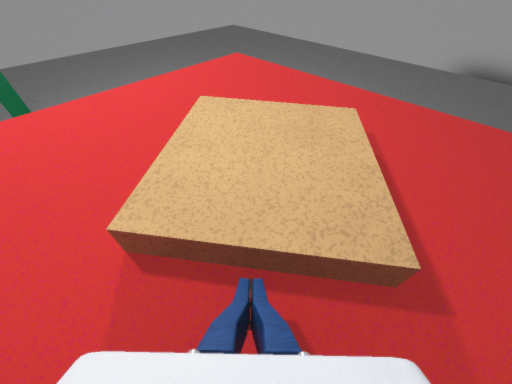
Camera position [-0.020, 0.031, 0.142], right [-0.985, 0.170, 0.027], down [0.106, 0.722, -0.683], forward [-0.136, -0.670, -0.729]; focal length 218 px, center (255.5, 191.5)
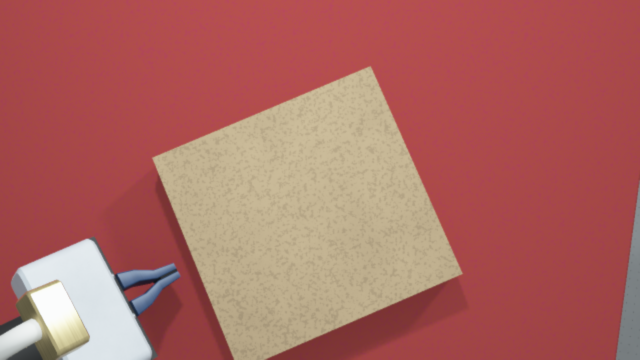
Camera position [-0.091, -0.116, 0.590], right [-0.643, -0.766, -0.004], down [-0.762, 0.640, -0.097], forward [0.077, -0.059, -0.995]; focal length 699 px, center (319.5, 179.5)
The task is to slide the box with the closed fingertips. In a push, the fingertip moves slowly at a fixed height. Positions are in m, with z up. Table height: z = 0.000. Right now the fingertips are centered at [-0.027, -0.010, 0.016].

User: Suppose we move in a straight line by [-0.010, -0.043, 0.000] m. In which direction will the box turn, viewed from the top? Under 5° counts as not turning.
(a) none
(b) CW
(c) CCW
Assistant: a

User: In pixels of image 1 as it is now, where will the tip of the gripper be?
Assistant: [255, 226]
